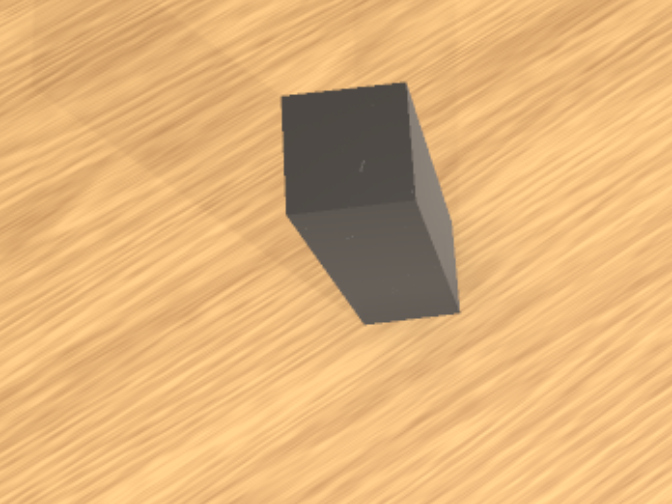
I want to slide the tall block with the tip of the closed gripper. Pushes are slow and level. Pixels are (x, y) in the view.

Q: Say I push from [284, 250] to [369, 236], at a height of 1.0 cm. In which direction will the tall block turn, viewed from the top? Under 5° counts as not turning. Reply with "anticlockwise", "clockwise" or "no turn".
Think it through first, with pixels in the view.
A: In the view, it goes mostly right.
The center of mass is at [382, 219]. Projected to the push's height, it's at [405, 265].
The push's line passes above the center of mass.
Pushing right, above the center of mass, turns it clockwise.
Answer: clockwise
